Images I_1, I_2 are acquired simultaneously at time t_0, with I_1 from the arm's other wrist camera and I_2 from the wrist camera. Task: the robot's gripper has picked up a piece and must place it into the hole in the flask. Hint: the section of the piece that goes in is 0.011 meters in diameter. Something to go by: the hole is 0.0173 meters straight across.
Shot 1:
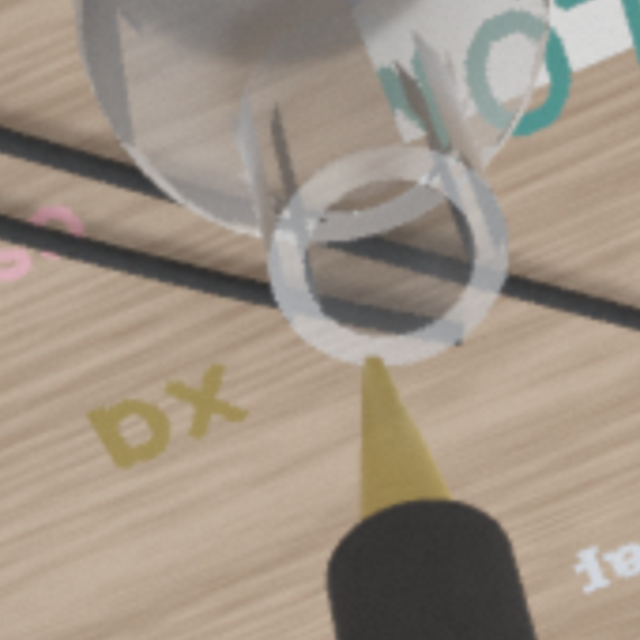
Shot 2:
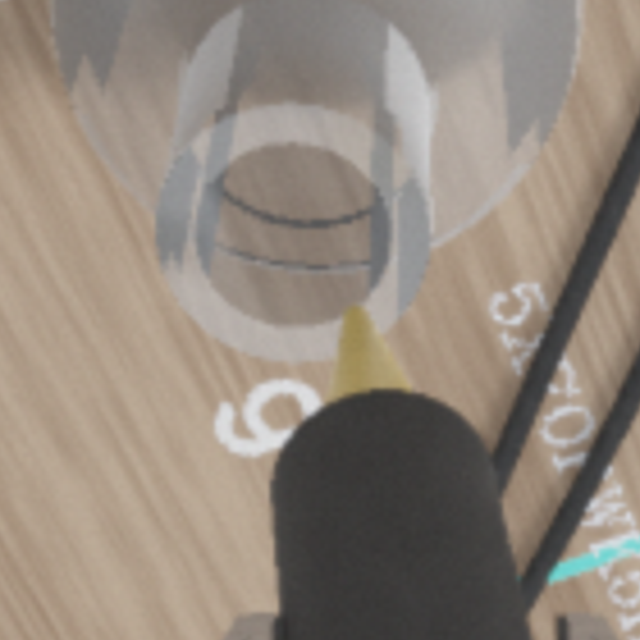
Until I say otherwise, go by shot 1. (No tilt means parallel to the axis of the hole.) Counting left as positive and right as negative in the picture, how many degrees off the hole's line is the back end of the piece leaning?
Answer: 2°
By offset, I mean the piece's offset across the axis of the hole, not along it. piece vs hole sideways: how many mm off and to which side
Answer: 4 mm, left
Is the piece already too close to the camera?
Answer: No
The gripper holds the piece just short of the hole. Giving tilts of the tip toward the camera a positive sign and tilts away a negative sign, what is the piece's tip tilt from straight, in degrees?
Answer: +5°
